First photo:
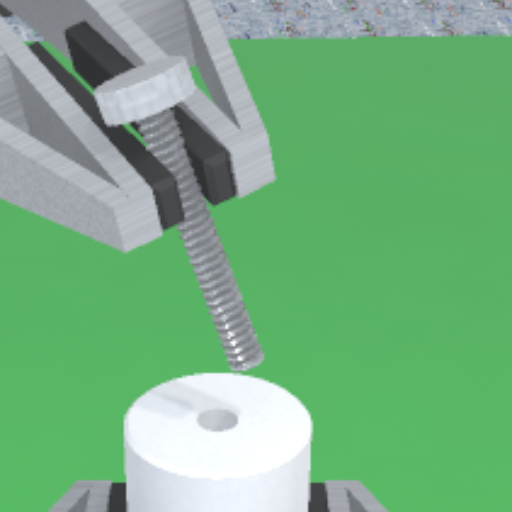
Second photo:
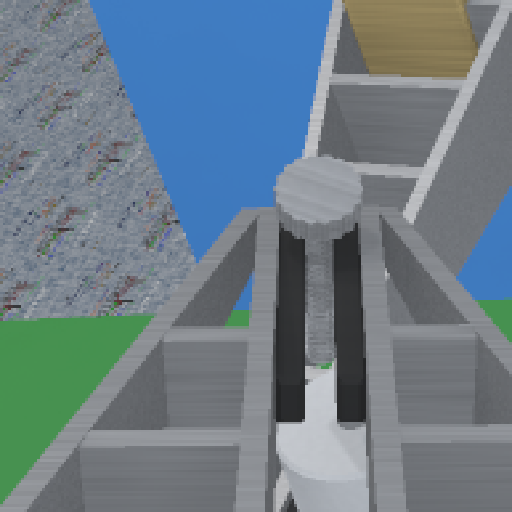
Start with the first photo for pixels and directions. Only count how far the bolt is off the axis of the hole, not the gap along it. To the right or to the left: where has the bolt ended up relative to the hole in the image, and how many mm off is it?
To the right, 2.4 mm
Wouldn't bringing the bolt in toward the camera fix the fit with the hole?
No
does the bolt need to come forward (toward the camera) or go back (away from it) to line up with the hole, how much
back, 1.4 mm
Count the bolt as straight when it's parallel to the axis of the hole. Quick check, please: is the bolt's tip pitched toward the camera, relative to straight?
Yes
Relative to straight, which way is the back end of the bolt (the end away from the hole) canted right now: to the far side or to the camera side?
Far side
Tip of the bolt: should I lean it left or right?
Left.
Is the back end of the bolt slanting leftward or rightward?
It slants leftward.
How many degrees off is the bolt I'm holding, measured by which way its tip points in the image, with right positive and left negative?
20°
